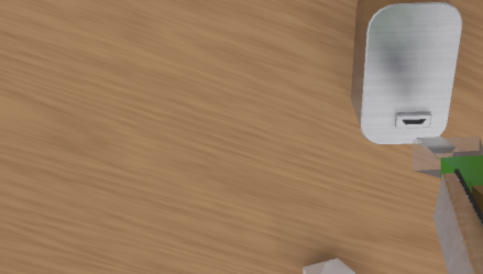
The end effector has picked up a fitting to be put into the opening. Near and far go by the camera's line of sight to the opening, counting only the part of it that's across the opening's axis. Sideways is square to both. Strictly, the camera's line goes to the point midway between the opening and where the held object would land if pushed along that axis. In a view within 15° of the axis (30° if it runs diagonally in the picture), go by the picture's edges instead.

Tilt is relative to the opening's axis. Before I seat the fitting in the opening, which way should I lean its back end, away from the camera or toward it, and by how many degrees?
Away from the camera, by 16 degrees.
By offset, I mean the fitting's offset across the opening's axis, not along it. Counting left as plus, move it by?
1.3 mm
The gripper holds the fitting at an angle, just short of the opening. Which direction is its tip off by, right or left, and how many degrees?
Left, 9 degrees
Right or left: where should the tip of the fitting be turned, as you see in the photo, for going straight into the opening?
right
